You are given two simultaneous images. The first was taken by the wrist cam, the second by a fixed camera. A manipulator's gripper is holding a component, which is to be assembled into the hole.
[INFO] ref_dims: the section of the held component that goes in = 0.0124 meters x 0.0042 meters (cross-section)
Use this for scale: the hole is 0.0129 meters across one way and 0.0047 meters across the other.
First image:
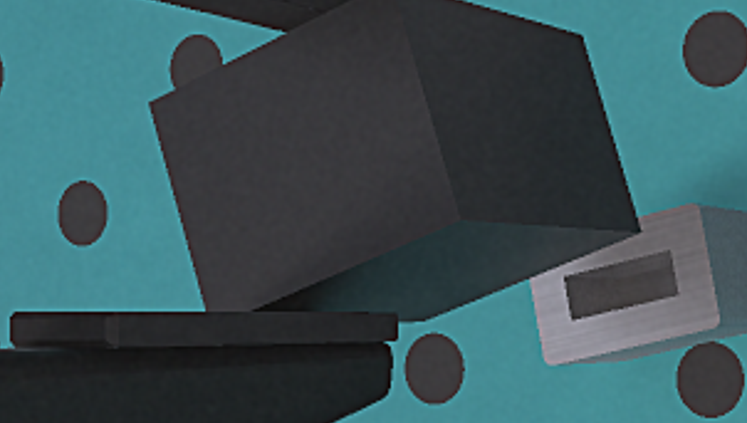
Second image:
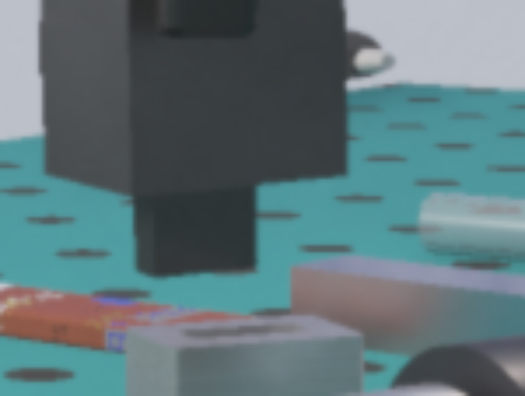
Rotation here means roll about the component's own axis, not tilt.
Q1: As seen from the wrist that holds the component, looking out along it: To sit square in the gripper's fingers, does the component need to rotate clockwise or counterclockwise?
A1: Clockwise
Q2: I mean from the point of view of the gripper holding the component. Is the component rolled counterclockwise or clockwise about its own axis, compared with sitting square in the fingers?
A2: Counterclockwise
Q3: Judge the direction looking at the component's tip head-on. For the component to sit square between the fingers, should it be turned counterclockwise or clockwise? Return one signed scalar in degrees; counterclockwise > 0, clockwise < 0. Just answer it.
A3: +18
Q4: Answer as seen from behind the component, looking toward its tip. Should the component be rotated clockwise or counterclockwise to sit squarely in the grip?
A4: Clockwise
